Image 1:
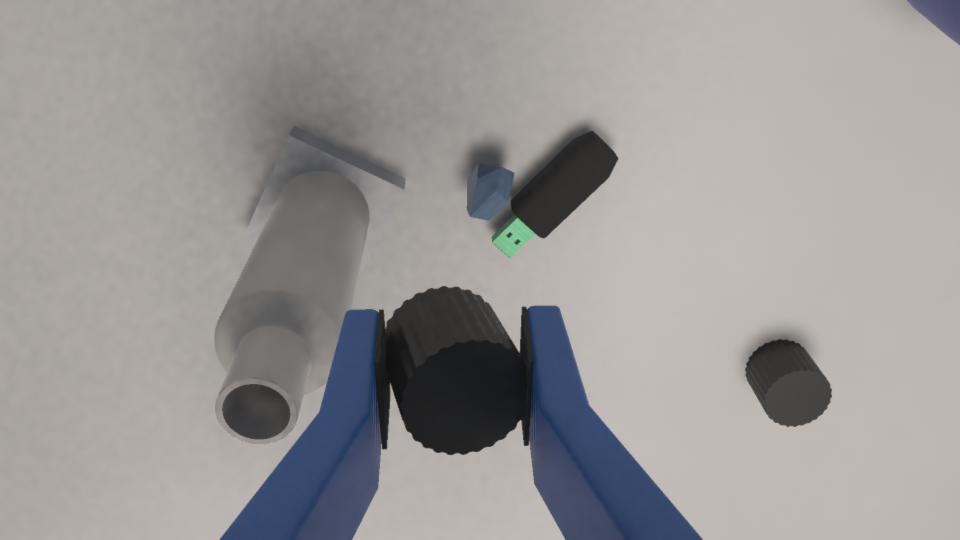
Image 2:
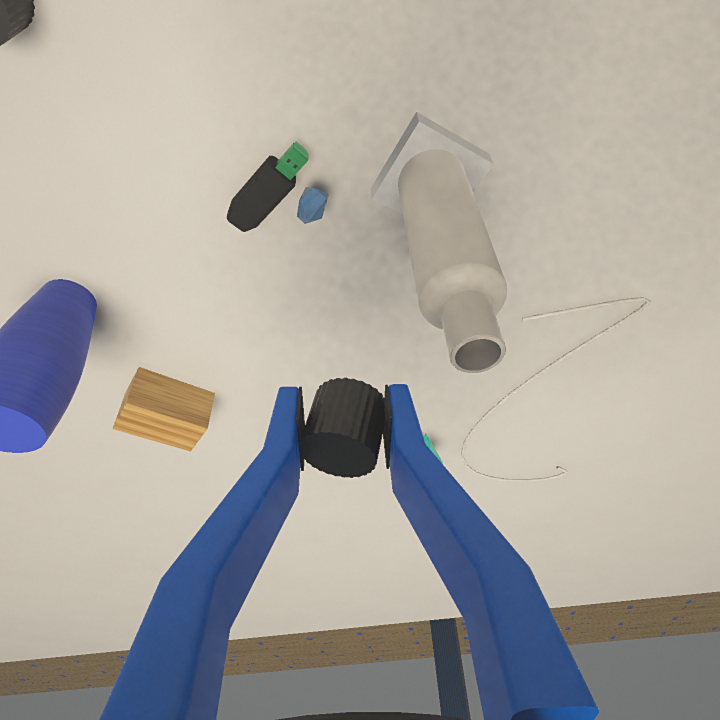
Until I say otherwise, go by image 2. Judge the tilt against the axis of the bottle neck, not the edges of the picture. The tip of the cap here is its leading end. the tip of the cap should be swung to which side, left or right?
left
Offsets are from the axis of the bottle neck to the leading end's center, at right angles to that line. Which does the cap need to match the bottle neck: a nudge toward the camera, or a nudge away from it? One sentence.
It needs a nudge toward the camera.
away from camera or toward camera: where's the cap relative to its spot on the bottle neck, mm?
away from camera, 10.4 mm
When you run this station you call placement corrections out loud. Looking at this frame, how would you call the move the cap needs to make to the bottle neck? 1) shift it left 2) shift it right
2
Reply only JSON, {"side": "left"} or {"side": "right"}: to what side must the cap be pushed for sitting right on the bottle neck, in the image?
{"side": "right"}
